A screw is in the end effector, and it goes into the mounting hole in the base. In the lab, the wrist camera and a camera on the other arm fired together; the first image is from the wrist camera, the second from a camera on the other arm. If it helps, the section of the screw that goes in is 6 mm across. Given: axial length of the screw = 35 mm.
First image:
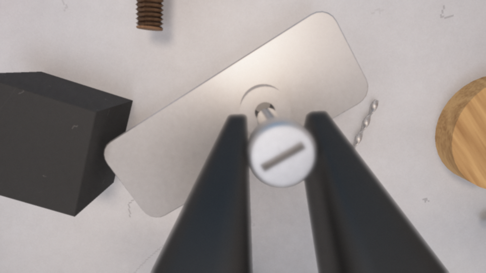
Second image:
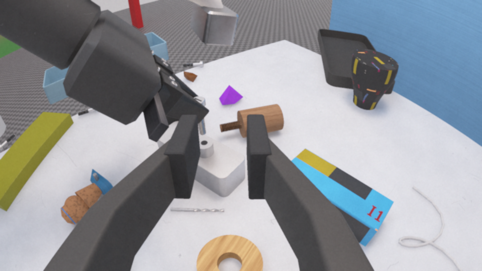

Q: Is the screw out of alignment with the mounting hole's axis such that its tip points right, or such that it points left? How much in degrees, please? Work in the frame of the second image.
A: right, 0.2°
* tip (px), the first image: (267, 118)
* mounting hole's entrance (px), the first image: (265, 112)
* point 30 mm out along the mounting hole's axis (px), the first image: (273, 133)
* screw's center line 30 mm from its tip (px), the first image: (279, 147)
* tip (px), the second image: (202, 133)
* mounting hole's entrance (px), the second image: (204, 142)
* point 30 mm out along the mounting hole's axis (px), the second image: (200, 116)
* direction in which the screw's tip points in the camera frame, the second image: [0.02, 0.75, 0.66]
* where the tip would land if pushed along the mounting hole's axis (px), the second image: (204, 142)
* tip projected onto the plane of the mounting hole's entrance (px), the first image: (265, 111)
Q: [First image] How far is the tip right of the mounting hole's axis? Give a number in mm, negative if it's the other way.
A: 0.0
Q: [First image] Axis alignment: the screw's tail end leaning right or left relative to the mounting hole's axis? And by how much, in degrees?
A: right, 0.1°
